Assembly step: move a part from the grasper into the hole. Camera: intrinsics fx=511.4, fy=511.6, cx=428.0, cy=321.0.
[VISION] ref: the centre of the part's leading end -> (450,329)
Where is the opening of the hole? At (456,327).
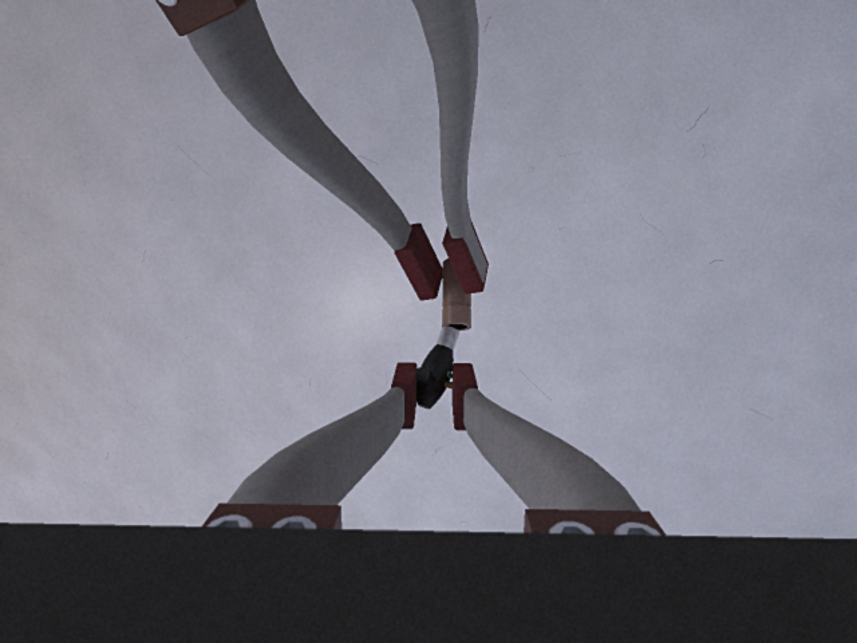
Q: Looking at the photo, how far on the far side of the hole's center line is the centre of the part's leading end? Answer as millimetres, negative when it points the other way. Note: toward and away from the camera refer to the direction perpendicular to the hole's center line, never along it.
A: -0.3
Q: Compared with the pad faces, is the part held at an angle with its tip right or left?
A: right
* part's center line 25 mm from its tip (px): (425,401)
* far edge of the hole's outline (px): (456,330)
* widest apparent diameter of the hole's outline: 21 px
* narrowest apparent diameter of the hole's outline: 6 px
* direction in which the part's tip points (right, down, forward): [0.33, -0.89, 0.31]
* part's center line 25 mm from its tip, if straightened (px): (450,406)
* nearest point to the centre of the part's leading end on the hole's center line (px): (456,330)
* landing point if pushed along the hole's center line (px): (450,326)
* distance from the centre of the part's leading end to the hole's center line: 1.9 mm
